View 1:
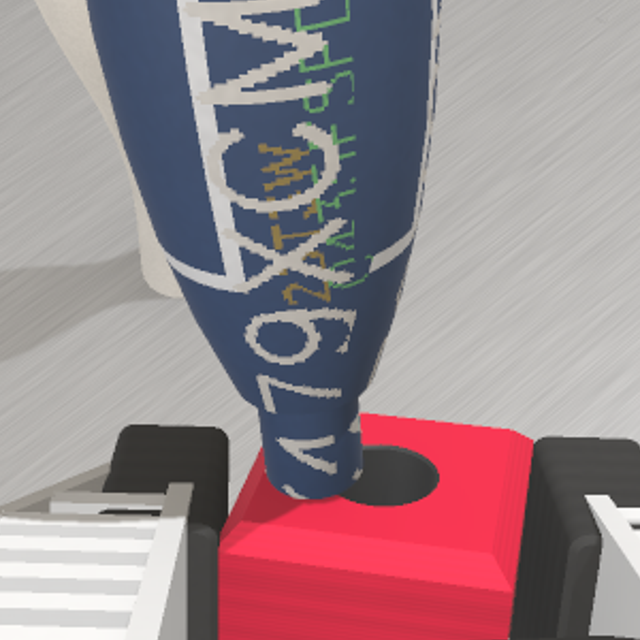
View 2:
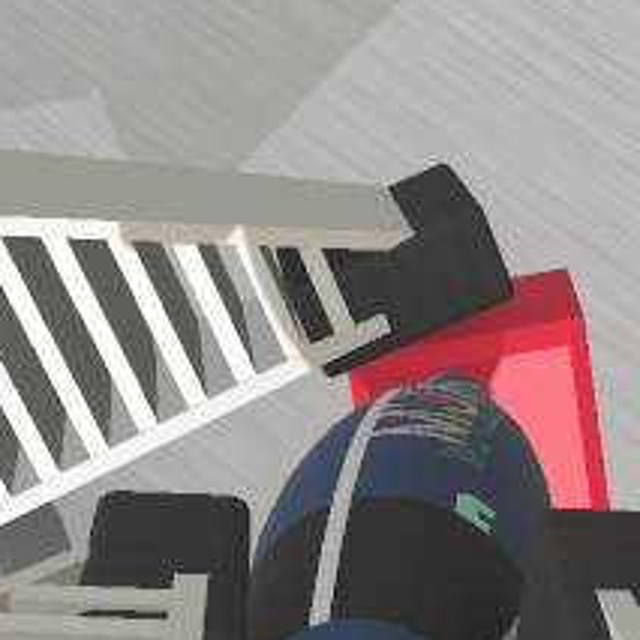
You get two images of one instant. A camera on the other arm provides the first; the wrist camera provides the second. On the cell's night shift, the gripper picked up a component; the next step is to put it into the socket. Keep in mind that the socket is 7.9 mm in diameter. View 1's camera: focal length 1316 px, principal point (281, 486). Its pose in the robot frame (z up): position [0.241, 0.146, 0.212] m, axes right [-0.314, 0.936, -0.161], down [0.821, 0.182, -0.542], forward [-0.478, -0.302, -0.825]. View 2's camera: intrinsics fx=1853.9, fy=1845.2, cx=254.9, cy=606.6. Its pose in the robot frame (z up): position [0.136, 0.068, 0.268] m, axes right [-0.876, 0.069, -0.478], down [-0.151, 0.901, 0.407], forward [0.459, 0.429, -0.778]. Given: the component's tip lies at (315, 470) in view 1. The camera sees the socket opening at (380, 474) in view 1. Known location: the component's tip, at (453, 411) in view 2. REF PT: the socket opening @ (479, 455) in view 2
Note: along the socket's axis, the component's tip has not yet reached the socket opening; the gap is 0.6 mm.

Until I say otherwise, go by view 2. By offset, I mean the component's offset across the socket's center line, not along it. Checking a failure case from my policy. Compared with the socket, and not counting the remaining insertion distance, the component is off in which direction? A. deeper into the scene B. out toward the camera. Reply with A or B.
B
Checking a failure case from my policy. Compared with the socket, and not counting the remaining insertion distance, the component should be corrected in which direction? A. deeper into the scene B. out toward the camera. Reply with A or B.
A
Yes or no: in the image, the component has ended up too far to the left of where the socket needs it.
Yes
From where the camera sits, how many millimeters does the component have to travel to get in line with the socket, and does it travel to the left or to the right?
1.6 mm, to the right
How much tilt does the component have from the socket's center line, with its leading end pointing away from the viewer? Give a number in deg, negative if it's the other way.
4
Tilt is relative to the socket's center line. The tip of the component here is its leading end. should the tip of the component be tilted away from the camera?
no
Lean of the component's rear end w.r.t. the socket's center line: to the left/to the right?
left
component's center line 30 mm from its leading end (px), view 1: (270, 55)
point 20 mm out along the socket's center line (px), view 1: (393, 207)
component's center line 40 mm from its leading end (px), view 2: (399, 597)
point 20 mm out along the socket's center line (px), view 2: (494, 554)
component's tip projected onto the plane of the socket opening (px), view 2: (453, 409)
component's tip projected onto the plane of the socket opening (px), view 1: (315, 477)
